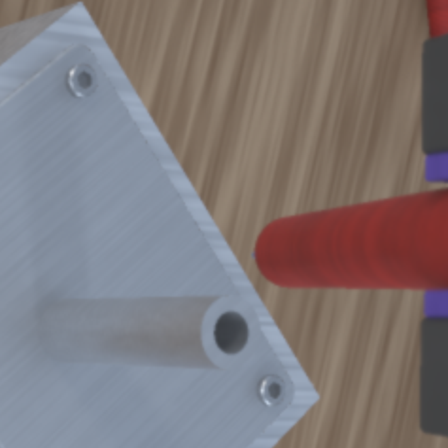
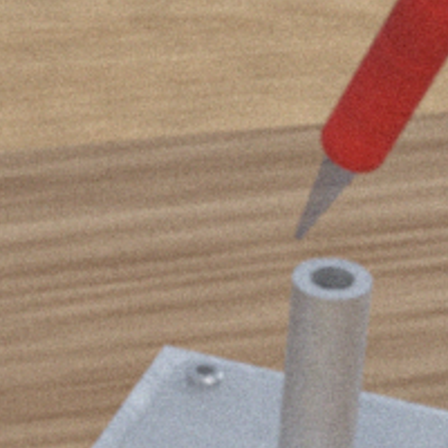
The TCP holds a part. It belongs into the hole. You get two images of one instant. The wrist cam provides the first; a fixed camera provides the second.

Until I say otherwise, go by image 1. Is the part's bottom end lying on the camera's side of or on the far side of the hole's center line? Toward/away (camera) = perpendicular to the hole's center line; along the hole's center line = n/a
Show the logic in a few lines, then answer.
Image 1: tip at (255, 255), hole at (231, 332)
Image 2: tip at (297, 236), hole at (332, 278)
Let g be the gap along the axis, d the offset away from image 1's camera, and s the offset downward in image 1
s ≈ -10.6 mm
In image 1 it looks 3.0 mm out along the axis: 0.62 g + 0.78 d + 0.03 s = 3.0
In image 2 it looks 4.8 mm out along the axis: 0.86 g + 0.39 d + 0.32 s = 4.8
Solving: g = 11.9 mm, d = -5.2 mm
Answer: Camera's side
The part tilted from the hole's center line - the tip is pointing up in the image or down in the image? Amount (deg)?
Up, 1 degree
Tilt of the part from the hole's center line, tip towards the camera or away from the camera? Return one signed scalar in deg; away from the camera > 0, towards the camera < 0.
27
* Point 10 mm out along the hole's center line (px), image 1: (277, 333)
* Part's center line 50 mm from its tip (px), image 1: (361, 246)
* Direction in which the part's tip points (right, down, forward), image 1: [-0.03, -0.03, 1.00]
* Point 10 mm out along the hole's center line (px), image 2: (338, 212)
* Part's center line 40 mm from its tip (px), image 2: (417, 38)
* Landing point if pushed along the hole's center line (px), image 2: (290, 317)
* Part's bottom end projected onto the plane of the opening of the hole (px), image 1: (200, 258)
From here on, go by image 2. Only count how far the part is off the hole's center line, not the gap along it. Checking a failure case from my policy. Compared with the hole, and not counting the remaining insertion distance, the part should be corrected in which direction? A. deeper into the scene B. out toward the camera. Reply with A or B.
A
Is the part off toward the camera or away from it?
toward
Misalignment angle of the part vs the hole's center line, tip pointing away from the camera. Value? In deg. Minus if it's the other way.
21
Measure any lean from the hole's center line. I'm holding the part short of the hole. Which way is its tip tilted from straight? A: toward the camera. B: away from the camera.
B
